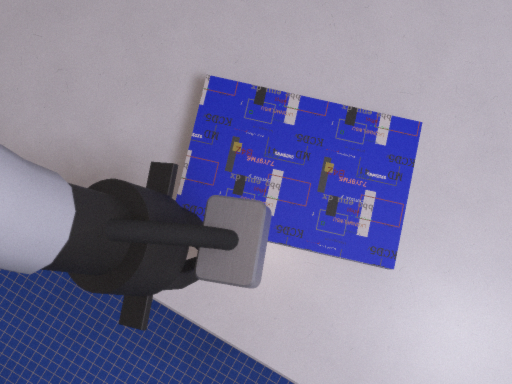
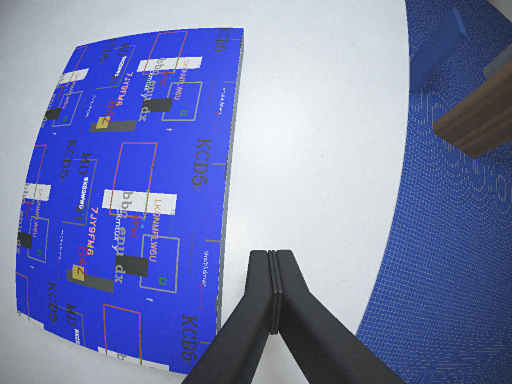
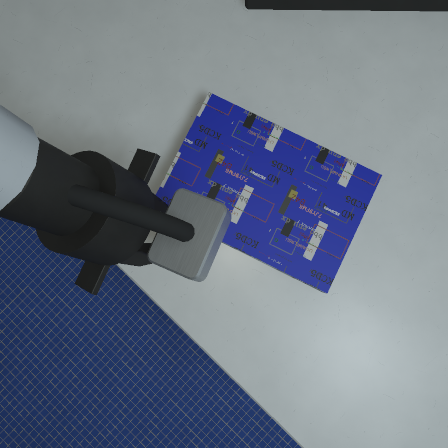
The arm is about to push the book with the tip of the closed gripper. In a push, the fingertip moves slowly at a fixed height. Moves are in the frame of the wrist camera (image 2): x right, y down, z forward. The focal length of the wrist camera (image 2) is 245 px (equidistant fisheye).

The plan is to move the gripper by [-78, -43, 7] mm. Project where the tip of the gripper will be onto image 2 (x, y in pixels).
[122, 180]

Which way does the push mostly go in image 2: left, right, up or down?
left

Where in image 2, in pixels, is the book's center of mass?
[112, 172]

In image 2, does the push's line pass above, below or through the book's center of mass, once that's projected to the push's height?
Through it

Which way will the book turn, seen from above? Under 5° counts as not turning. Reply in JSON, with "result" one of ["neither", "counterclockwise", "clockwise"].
{"result": "neither"}

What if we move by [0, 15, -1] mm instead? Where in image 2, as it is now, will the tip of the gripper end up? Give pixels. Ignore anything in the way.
[269, 301]

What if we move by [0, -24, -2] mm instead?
[271, 222]

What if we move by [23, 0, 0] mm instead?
[317, 269]

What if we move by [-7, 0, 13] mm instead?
[255, 263]
